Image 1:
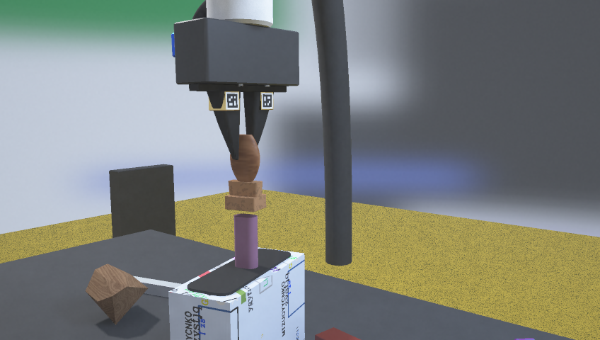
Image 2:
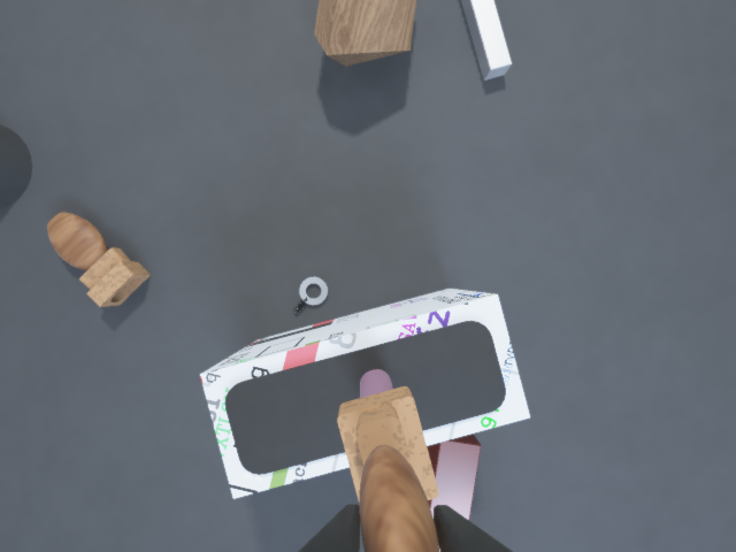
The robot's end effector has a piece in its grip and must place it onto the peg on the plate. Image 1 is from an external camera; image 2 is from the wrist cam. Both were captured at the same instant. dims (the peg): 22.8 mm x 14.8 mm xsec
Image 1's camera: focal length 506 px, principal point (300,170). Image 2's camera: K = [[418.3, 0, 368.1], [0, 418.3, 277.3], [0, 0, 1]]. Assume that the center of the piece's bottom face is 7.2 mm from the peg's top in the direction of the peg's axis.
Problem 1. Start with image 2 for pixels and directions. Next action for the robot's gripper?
It's lined up and straight, so slide it straight on.

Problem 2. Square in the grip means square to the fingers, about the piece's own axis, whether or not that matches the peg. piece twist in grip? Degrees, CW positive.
-15.8°

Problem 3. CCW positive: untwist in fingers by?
-15.8°
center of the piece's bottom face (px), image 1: (245,208)
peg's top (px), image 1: (245,215)
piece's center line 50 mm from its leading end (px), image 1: (244,156)
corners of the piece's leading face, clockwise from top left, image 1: (224,209), (237,204), (266,207), (254,212)
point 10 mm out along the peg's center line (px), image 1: (245,205)
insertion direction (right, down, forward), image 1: [0.01, 0.99, 0.13]
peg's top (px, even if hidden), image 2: (383,432)
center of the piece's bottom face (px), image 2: (385,440)
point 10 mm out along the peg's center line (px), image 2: (385,443)
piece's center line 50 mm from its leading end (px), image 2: (398,530)
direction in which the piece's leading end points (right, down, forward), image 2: [-0.02, 0.00, 1.00]
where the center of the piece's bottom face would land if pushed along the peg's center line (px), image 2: (384,432)
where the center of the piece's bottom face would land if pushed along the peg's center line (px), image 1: (246,215)
